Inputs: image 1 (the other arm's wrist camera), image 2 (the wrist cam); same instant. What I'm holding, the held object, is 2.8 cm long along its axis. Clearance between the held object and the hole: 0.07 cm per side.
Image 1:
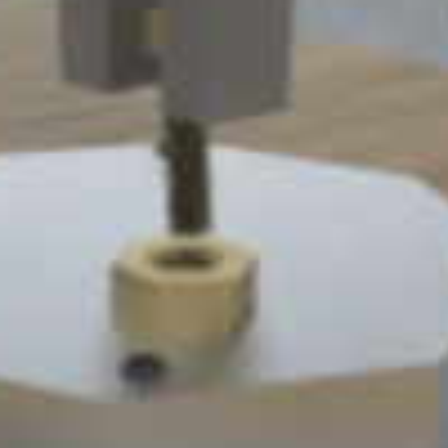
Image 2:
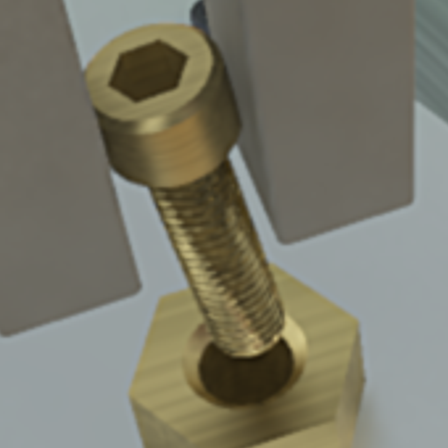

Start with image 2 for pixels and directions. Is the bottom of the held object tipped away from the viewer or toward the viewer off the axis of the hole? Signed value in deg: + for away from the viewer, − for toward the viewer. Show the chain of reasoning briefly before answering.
If it were straight, the held object would be seen about 37° from end-on
It's seen about 37° from end-on
Its back end leans 37 - 37 = 0°
=> 0
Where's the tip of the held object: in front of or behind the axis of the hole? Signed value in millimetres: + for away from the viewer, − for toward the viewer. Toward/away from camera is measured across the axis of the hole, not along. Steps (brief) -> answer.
Image 2: bottom at (248, 324), hole at (244, 356)
Image 1: bottom at (190, 231), hole at (185, 258)
Let g be the gap along the axis, d the offset away from image 2's camera, and s the offset to the right in image 2
s ≈ 0.8 mm
In image 2 it looks 2.2 mm out along the axis: 0.59 g + 0.81 d = 2.2
In image 1 it looks 3.2 mm out along the axis: 0.94 g + 0.18 d - 0.28 s = 3.2
Solving: g = 3.6 mm, d = 0.1 mm
=> 0.1
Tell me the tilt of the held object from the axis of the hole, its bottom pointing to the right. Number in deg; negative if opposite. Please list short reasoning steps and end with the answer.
Bottom at (248, 324)
20 mm back along its center line: (181, 155)
If it were straight, that would be at (214, 144)
The difference has a component of 33.7 px to the left
At about 15.26 px/mm, that's 33.7 / 15.26 = 2.2 mm
Its back end leans asin(2.2 / 20) = 6° that way, so its bottom points to the right
=> 6
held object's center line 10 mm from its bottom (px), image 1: (186, 150)
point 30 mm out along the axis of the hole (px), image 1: (191, 17)
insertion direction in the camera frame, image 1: [-0.04, 0.98, 0.22]
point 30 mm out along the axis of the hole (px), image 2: (189, 81)
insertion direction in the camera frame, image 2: [0.07, 0.67, 0.74]
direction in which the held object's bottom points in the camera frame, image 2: [0.17, 0.63, 0.75]
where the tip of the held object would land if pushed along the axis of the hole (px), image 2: (254, 352)
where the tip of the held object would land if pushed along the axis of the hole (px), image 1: (189, 259)
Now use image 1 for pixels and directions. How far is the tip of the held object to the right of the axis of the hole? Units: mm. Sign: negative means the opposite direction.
0.5
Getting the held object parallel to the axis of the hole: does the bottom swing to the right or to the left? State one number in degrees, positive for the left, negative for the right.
4
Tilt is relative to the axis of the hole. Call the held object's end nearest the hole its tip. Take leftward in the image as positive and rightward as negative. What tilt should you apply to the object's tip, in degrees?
4°
